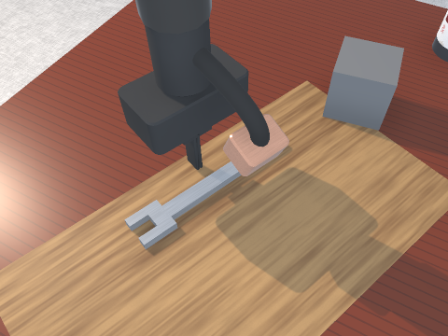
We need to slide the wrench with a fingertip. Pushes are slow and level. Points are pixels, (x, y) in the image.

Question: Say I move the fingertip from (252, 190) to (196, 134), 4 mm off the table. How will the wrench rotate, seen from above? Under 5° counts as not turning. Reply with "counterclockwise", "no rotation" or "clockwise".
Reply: counterclockwise
